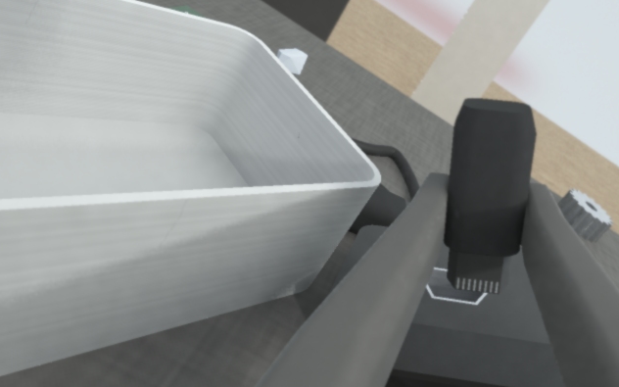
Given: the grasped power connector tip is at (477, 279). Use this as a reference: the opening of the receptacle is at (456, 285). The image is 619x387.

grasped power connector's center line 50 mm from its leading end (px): (496, 117)
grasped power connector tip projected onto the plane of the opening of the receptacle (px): (471, 312)
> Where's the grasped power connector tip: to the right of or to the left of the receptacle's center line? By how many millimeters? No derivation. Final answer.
right, 6 mm
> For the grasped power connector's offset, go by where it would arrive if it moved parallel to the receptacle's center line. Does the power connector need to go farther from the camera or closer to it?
Farther from the camera, by 12 mm.
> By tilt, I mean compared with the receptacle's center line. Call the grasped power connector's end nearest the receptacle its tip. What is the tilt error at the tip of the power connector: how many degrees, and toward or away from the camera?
4° toward the camera
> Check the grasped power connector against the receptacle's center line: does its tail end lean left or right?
left
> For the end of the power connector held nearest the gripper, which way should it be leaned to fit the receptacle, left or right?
right
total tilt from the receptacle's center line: 5°
